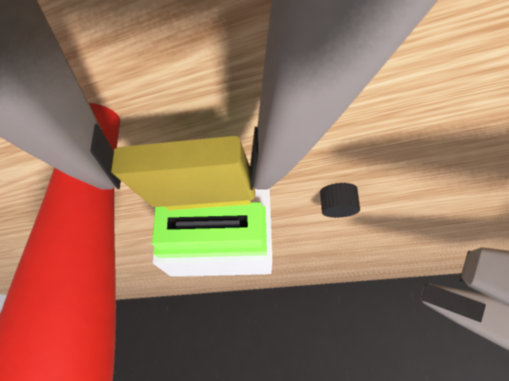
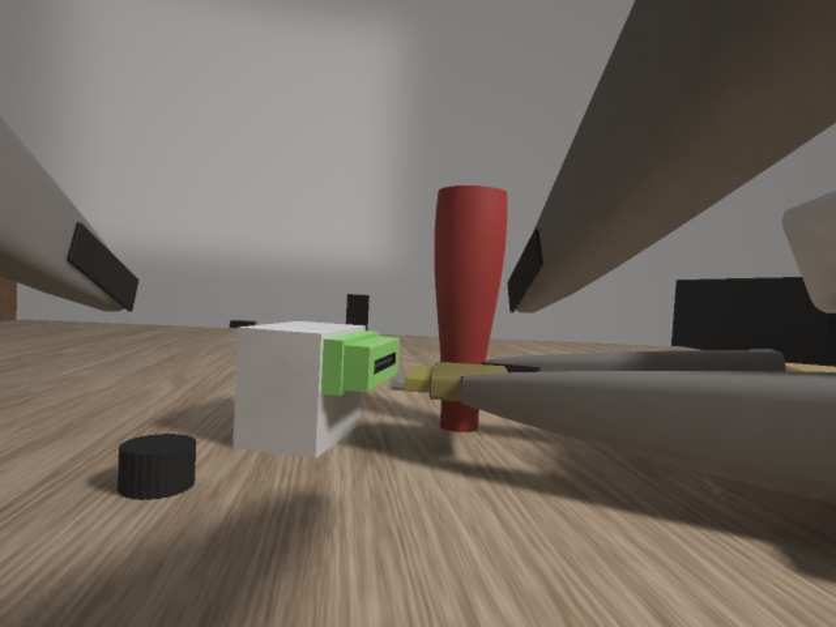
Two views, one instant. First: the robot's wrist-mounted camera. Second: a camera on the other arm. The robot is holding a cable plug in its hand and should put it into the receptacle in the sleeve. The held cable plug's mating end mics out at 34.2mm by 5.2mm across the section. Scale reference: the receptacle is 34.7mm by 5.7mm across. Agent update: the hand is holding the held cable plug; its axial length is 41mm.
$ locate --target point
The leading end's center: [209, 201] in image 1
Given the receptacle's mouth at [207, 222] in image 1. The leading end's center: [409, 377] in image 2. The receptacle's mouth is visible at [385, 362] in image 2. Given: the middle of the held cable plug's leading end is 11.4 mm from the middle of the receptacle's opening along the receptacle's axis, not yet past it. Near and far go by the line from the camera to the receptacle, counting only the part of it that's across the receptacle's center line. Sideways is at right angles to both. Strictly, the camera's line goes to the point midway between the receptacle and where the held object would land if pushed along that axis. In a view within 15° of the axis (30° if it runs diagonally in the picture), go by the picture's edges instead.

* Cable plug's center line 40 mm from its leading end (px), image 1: [175, 156]
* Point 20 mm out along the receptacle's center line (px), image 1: [199, 206]
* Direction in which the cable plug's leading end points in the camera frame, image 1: [0.15, 0.37, 0.92]
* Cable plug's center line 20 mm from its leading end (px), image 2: [456, 380]
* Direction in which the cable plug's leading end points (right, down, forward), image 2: [-0.99, -0.05, 0.09]
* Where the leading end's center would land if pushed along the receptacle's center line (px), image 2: [383, 375]
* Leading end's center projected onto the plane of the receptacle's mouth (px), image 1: [212, 210]
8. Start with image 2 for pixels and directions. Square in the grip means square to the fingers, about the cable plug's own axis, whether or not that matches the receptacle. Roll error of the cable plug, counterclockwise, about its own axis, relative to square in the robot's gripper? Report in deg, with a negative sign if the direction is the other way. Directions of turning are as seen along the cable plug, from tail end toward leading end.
0.0
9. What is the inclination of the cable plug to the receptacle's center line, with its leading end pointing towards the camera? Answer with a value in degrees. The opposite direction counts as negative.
6.7
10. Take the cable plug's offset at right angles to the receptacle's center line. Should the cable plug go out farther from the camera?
Yes
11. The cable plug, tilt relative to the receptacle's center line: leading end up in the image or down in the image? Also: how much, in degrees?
Down, 1.3°
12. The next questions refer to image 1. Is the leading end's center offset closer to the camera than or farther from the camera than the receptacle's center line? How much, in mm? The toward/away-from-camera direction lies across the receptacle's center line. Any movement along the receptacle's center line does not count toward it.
Farther, 3.9 mm
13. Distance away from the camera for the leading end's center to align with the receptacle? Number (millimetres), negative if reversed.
-3.9
